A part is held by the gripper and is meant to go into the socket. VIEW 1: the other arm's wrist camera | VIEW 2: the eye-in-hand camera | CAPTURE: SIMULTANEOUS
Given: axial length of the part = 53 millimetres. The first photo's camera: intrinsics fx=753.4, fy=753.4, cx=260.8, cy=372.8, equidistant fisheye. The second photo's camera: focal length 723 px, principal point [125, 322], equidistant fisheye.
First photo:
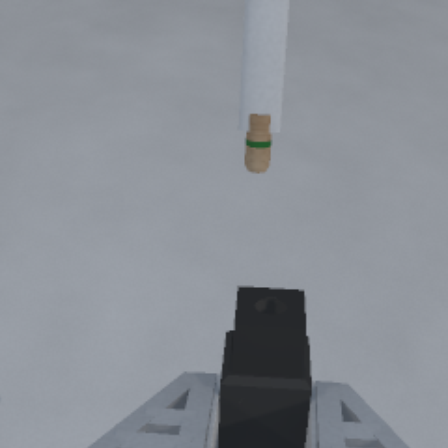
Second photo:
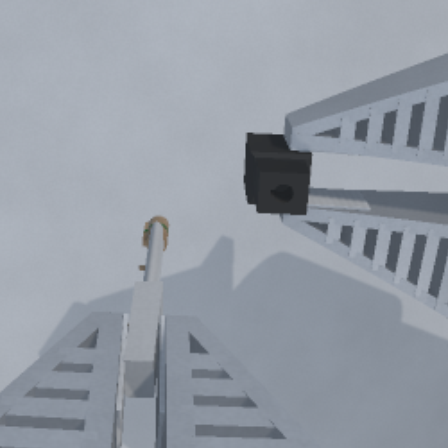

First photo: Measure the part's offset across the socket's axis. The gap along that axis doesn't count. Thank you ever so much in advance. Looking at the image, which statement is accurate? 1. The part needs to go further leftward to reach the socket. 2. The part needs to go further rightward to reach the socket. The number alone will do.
2
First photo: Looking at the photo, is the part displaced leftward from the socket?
Yes
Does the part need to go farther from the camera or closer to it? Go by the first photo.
Closer to the camera, by 25.9 mm.
